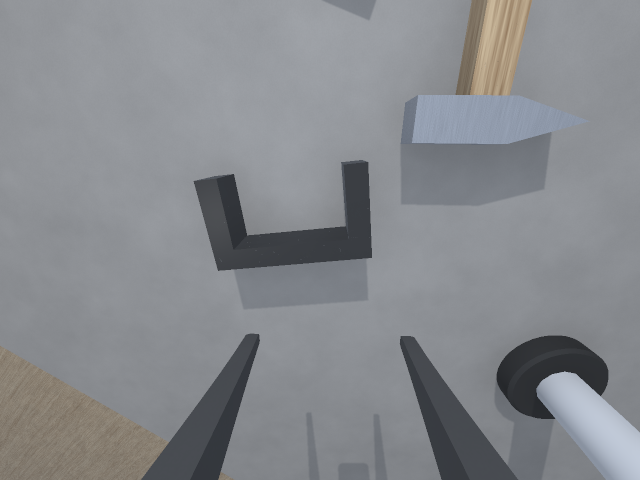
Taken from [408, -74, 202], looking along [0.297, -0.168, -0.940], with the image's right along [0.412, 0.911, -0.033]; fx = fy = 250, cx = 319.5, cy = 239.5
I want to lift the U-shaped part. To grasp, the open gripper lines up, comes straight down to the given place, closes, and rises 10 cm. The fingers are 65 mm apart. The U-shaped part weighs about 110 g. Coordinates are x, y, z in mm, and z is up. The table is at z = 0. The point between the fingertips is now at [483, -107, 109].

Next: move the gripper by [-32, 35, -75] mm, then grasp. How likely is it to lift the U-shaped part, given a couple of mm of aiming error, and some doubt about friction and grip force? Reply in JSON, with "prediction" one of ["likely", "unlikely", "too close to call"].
{"prediction": "too close to call"}
